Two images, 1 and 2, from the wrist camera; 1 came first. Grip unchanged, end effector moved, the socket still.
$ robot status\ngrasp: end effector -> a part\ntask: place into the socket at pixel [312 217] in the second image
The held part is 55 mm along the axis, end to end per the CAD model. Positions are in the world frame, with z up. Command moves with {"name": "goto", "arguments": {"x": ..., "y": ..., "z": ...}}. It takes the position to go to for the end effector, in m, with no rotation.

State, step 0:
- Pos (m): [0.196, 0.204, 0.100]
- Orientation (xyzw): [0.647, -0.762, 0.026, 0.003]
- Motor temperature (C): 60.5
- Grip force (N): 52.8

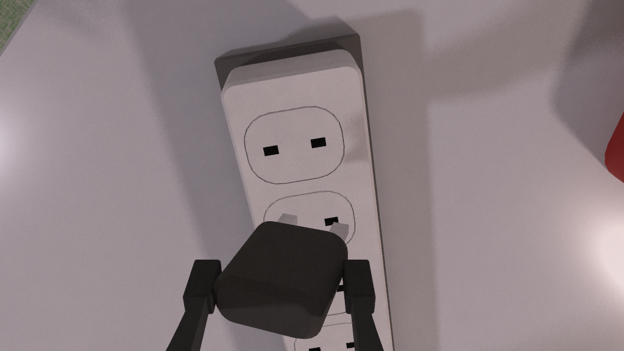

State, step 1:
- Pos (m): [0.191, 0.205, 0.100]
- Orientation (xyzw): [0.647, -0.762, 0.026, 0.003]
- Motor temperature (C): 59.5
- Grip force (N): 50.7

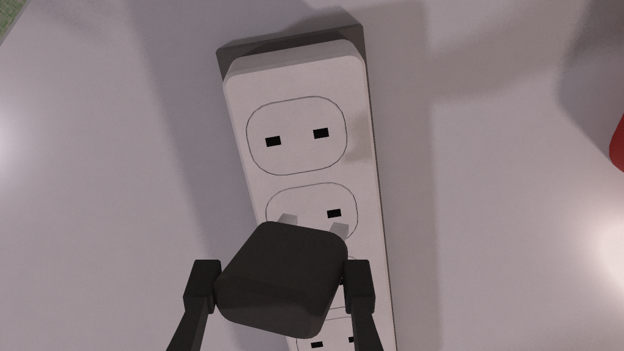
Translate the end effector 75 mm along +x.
{"name": "goto", "arguments": {"x": 0.266, "y": 0.205, "z": 0.100}}
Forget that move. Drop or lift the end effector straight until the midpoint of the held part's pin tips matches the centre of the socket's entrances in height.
{"name": "goto", "arguments": {"x": 0.191, "y": 0.205, "z": 0.067}}
